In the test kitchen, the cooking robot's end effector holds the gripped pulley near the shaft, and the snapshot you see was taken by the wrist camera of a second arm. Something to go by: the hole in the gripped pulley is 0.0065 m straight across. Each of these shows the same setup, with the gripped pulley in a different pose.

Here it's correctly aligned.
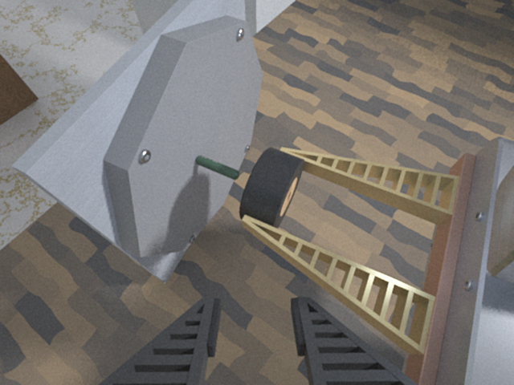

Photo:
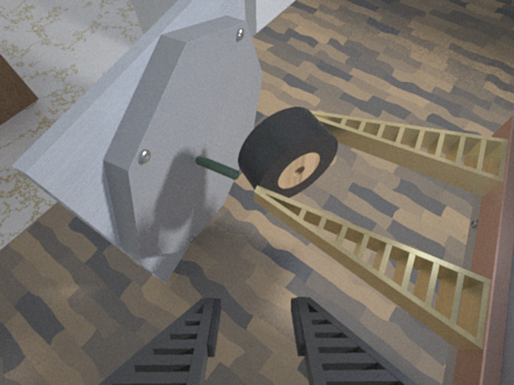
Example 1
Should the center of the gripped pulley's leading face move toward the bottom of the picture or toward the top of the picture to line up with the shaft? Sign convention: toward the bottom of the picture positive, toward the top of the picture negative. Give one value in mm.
23.6
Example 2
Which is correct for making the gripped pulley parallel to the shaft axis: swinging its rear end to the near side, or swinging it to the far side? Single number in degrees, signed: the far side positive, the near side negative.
22
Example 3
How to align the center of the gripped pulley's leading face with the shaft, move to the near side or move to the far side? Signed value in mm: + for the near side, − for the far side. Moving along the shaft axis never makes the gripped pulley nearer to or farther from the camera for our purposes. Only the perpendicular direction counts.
-18.8
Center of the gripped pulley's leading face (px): (276, 143)
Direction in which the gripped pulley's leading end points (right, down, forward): [-0.51, -0.73, 0.45]
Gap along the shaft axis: 17.7 mm

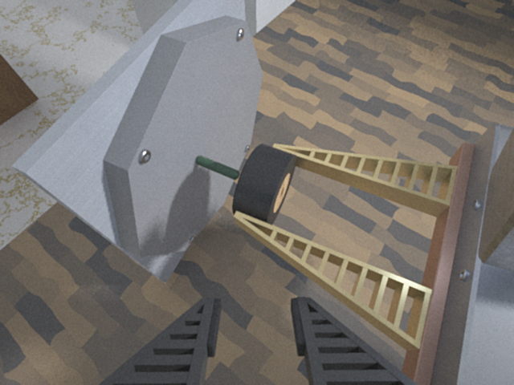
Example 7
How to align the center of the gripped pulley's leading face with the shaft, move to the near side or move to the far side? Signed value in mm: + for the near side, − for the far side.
-1.2
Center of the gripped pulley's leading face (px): (249, 180)
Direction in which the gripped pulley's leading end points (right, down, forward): [-0.91, -0.35, 0.21]
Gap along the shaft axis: 7.4 mm

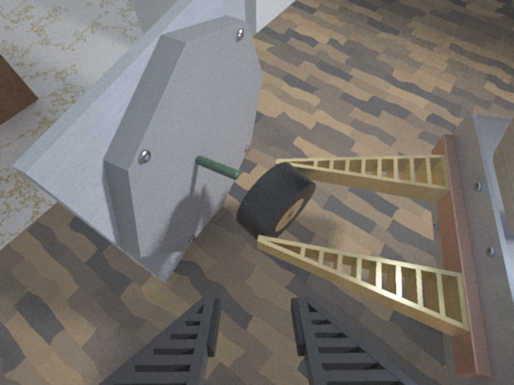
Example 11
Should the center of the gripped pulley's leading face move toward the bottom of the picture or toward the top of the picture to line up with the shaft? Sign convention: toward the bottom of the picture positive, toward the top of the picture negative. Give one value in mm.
-3.4
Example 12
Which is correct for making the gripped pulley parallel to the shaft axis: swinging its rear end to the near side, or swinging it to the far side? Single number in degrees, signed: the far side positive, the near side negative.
7
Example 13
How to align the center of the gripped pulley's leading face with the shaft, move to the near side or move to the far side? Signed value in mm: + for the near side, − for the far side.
1.1
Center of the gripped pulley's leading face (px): (263, 192)
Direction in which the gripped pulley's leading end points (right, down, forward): [-0.72, -0.62, 0.31]
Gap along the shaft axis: 17.1 mm

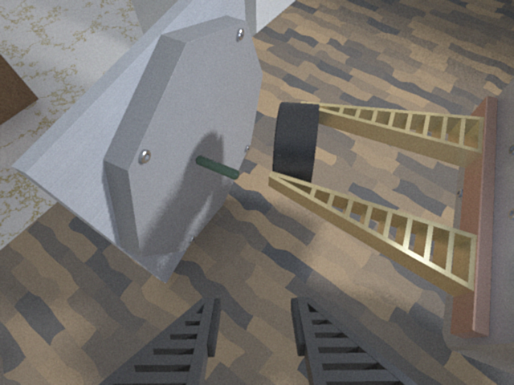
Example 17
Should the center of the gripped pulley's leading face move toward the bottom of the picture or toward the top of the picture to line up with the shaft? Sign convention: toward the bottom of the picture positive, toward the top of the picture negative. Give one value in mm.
24.7
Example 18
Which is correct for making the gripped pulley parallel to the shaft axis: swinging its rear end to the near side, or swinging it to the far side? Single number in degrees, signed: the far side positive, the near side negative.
-6
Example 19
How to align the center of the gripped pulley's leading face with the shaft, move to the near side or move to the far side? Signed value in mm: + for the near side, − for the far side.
-3.8
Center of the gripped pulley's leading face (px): (277, 143)
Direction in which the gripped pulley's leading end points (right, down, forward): [-0.99, -0.10, 0.12]
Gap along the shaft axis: 15.1 mm
